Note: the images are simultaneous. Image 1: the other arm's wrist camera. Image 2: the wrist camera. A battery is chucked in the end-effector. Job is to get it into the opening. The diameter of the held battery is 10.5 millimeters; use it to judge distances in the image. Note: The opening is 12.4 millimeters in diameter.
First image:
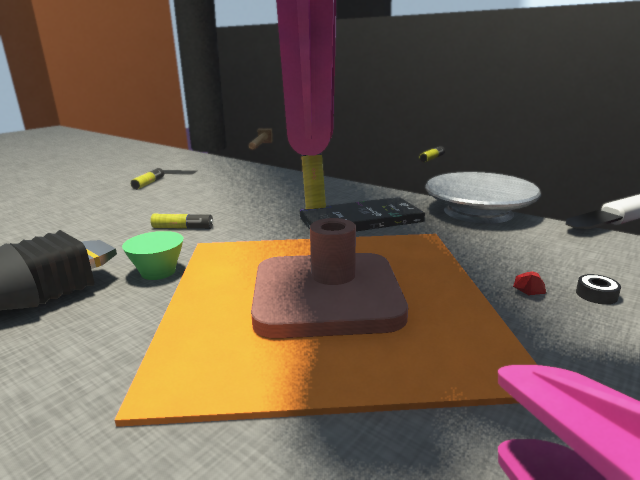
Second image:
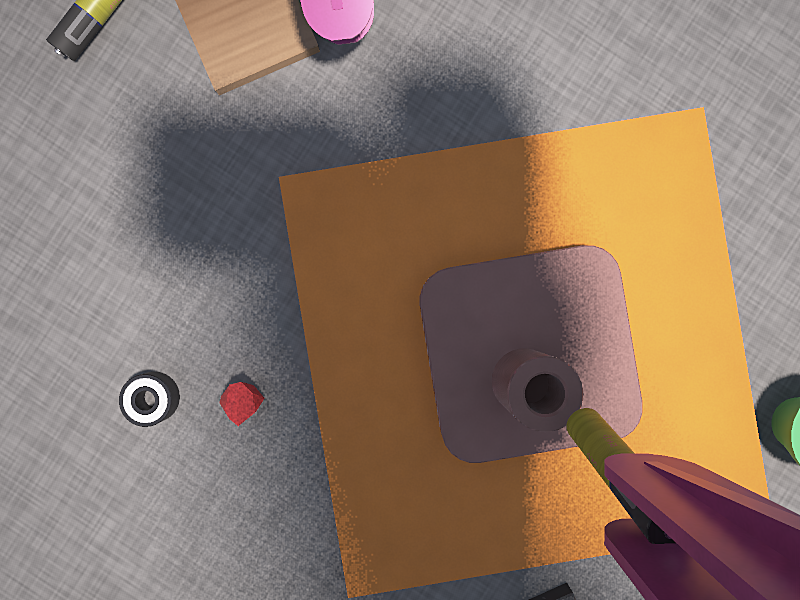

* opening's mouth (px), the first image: (332,225)
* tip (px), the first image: (315,208)
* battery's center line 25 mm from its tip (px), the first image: (312,159)
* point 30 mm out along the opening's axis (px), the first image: (332,167)
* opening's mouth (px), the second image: (545,394)
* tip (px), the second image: (583,423)
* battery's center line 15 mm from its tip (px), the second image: (607,452)
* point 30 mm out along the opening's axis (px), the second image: (579,415)
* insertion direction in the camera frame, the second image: [0.00, 0.00, 1.00]
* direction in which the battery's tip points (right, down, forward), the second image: [-0.09, -0.29, 0.95]
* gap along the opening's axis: 6.3 mm
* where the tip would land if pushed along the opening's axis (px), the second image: (576,418)
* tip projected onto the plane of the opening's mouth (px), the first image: (316,220)
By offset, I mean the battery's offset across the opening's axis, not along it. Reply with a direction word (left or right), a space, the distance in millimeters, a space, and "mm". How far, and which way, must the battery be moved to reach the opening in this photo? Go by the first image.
right 8.4 mm
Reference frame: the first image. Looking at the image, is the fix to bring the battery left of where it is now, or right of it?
The fix is to bring it right.
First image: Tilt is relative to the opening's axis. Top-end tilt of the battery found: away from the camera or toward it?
The top end is tilted 18° away from the camera.
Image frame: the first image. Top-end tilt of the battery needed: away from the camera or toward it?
The top end needs tilting 18° toward the camera.
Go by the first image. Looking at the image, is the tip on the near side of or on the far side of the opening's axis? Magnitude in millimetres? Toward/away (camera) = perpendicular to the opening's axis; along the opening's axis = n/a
far side, 8.3 mm
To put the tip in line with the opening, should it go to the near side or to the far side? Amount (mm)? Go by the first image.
near side, 8.3 mm
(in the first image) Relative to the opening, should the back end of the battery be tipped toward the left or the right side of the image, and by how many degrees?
Toward the right side, 3 degrees
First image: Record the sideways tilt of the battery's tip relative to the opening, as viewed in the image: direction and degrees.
Right, 3°
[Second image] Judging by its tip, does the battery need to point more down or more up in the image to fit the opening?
down
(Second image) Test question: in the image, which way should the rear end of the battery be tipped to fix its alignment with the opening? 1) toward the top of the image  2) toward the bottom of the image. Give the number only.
1
